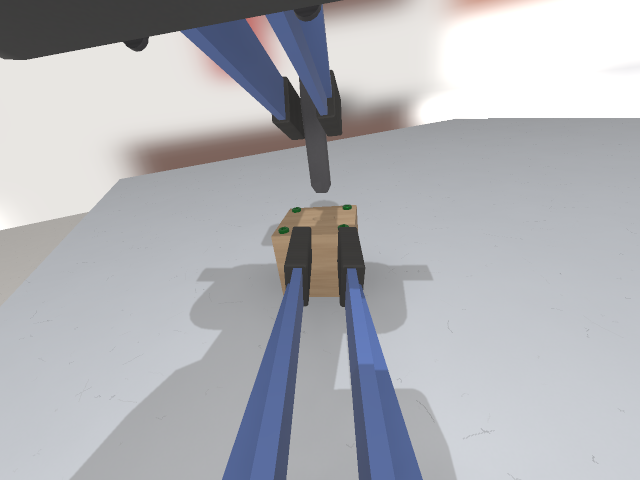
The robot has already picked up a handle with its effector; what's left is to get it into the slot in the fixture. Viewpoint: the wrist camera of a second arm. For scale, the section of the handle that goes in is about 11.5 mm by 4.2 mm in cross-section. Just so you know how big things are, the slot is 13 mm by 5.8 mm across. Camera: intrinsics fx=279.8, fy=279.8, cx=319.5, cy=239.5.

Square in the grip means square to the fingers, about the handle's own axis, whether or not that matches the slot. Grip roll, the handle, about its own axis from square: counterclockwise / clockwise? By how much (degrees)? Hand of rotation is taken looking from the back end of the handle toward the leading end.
Clockwise, 10.3 deg
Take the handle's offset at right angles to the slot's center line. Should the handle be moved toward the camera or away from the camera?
toward the camera
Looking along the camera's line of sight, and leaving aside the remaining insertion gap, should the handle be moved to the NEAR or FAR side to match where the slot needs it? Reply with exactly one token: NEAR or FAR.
NEAR
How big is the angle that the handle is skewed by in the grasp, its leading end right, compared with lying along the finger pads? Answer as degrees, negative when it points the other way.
0.1
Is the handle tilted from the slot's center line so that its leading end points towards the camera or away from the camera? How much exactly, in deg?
Towards, 0.2 deg
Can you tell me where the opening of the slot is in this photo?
[323, 218]
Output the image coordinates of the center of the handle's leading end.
[321, 192]
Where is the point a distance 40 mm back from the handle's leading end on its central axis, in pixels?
[313, 114]
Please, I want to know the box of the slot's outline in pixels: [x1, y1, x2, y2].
[312, 216, 335, 220]
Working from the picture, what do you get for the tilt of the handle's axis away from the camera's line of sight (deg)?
73.7 deg
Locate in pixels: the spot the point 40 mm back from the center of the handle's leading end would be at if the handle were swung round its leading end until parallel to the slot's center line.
[313, 114]
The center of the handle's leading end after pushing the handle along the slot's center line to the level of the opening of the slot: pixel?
[324, 215]
